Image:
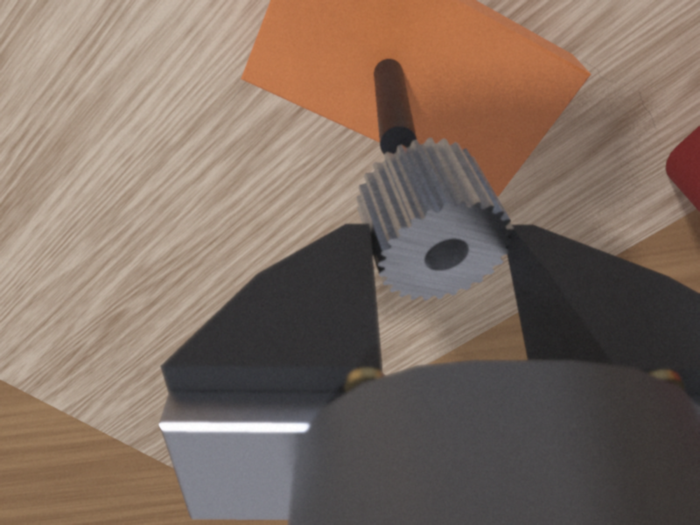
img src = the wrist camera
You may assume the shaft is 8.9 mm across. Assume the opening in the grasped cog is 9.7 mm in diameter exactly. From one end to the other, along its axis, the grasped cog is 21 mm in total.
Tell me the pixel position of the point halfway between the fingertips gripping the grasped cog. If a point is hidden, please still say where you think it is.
[437, 232]

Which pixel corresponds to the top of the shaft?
[398, 143]

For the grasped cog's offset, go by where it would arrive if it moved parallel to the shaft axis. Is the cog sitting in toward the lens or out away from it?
out

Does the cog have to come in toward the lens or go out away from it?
in

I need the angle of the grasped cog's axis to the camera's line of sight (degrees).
45

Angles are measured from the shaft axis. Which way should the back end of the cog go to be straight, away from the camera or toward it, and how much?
Toward the camera, 12 degrees.

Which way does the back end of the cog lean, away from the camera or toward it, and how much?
Away from the camera, 12 degrees.

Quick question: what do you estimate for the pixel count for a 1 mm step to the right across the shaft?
4.2

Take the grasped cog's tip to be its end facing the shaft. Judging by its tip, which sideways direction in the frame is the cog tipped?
Left

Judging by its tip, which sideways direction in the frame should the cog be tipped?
Right

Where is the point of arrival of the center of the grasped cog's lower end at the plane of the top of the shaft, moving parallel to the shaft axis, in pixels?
[413, 169]

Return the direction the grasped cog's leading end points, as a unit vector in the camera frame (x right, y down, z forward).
[-0.21, -0.72, 0.66]

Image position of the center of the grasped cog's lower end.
[417, 190]

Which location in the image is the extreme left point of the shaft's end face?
[380, 147]

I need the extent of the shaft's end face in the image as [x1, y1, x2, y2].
[379, 126, 417, 160]
